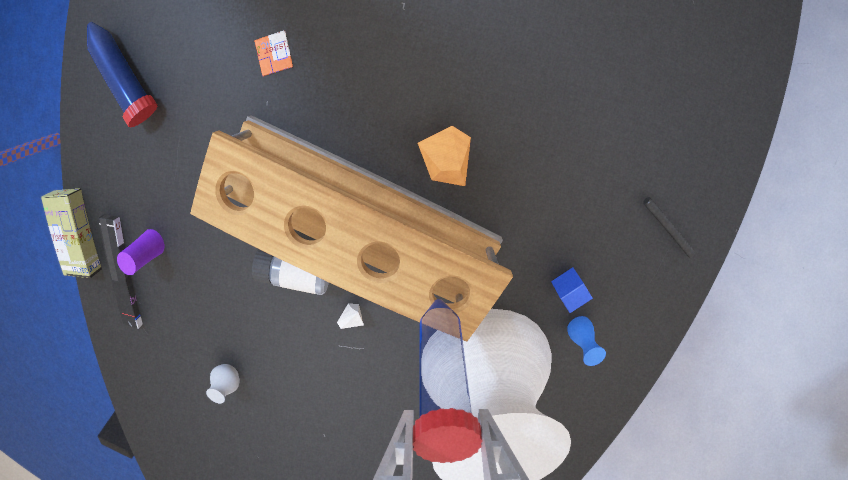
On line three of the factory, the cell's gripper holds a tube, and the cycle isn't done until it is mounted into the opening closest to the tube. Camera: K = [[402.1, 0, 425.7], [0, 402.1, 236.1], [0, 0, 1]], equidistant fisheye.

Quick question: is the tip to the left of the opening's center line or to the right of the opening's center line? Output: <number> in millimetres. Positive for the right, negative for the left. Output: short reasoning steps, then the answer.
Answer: Tip at [438, 302], opening at [451, 295]
Gap along the axis ≈ 9.5 mm
Pushed straight in, it lands at [438, 293]
Its miss has a component of 13.0 px to the left
Scale that way ≈ 1.84 px/mm
Offset = 13.0 / 1.84 = 7.1 mm
=> -7.1
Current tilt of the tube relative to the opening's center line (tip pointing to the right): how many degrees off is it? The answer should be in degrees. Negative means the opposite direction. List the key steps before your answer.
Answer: Tip at [438, 302]
50 mm back along its center line: [443, 371]
If it were straight, that would be at [441, 366]
The difference has a component of 0.8 px to the right
At about 2.38 px/mm, that's 0.8 / 2.38 = 0.3 mm
Its back end leans asin(0.3 / 50) = 0° that way
=> 0
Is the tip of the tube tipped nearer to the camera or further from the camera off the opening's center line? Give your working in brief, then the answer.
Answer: If it were straight, the tube would be seen about 33° from end-on
It's seen about 36° from end-on
Its back end leans 36 - 33 = 3° further from the camera, so its tip points nearer to the camera
=> nearer
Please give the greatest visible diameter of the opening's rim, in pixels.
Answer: 38
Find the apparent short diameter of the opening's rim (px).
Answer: 32
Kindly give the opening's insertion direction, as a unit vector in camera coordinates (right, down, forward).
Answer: [0.00, -0.40, 0.92]
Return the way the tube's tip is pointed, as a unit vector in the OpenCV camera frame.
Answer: [-0.01, -0.44, 0.90]
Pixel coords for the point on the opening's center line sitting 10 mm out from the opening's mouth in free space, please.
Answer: [452, 305]
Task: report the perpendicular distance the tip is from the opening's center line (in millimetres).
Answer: 7.3
